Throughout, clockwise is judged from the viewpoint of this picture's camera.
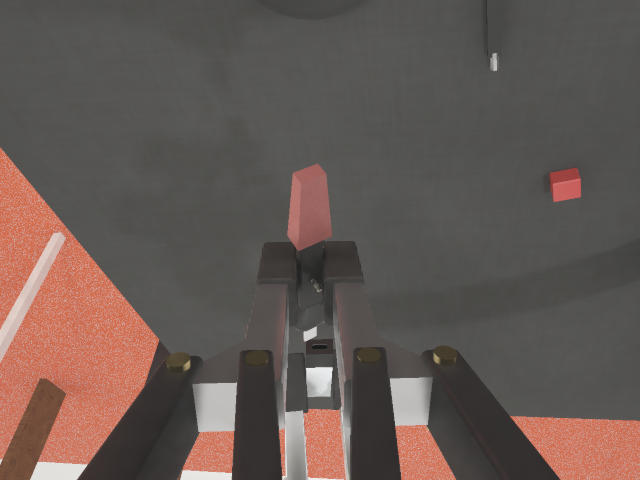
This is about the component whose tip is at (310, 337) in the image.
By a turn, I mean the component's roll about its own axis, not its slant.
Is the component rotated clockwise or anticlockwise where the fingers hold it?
anticlockwise
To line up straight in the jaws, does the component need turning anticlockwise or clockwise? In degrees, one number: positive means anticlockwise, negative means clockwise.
-28
